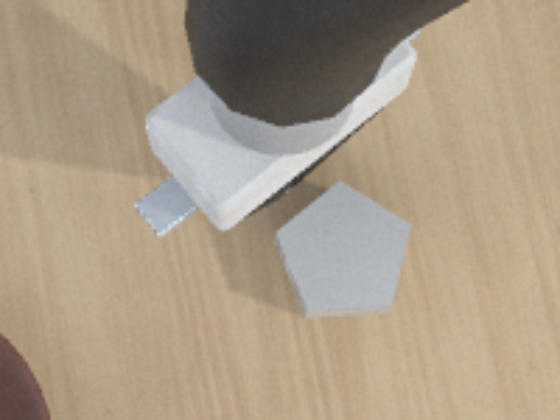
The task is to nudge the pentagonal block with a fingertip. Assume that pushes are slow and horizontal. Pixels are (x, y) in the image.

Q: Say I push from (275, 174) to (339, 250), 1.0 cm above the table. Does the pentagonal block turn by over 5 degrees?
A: No
